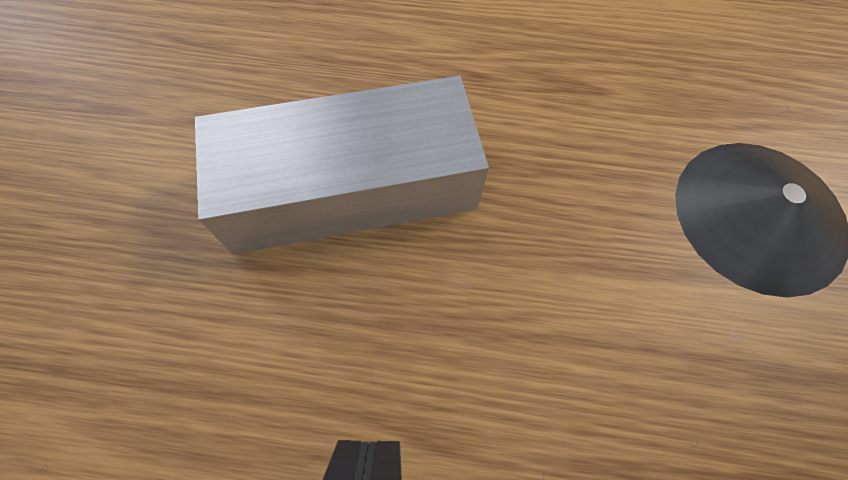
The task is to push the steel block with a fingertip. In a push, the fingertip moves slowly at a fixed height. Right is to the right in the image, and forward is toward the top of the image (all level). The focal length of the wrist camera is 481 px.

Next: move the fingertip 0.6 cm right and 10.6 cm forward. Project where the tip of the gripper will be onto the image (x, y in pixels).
(397, 128)

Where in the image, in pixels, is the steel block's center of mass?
(345, 166)

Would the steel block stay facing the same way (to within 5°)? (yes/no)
no
